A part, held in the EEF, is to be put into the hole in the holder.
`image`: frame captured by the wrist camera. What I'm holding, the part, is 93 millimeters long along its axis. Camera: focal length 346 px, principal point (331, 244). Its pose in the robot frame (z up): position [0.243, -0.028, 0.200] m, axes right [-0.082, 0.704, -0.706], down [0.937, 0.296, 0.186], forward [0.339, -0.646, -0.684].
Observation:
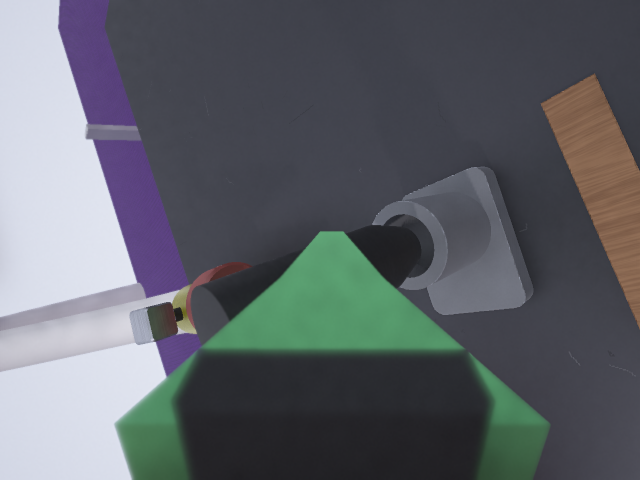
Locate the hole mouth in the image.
(404, 246)
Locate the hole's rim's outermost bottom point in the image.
(415, 277)
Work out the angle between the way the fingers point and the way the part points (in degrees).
45
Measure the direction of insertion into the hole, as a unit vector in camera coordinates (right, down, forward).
[0.71, -0.19, 0.68]
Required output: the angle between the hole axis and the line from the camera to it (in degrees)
36
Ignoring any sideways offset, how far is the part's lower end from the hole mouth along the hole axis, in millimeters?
6 mm
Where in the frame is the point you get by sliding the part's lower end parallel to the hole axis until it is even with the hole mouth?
(409, 244)
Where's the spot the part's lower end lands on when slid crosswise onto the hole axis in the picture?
(397, 248)
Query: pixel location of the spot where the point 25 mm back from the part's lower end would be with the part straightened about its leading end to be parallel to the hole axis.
(368, 259)
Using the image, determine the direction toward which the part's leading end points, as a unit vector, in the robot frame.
[-0.08, 0.00, -1.00]
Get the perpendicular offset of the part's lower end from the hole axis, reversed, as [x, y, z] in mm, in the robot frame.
[1.6, -2.6, 0.0]
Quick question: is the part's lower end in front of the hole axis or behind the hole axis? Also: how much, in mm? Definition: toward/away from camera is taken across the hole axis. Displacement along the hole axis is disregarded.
3 mm in front
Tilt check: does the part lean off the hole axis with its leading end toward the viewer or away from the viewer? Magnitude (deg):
3 deg toward
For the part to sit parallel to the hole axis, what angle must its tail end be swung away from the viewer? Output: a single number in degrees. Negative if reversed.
-3
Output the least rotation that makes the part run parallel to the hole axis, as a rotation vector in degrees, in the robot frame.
[0, -5, 0]
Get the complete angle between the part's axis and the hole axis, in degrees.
5
